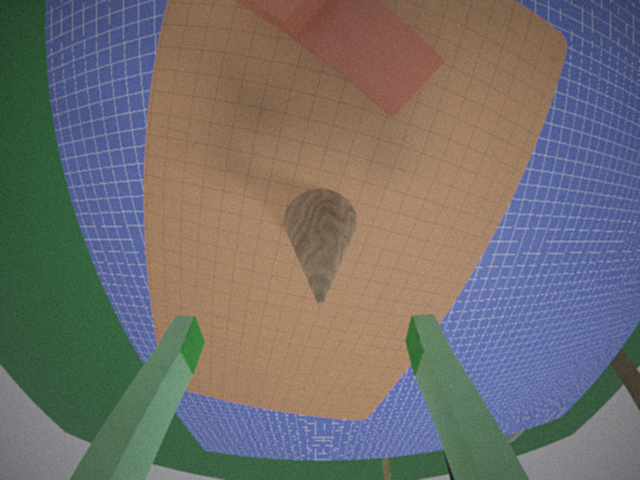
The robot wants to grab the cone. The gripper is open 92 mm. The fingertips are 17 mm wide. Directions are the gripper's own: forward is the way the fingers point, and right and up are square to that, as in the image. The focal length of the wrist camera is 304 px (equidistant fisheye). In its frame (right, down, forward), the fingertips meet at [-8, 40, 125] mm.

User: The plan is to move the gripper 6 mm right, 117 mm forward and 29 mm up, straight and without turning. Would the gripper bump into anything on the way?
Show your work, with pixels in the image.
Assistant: Path of the gripper's tip: [301, 332] to [316, 177]
Height above the table: 125 mm to 8 mm
Nothing is in the way.
Answer: No
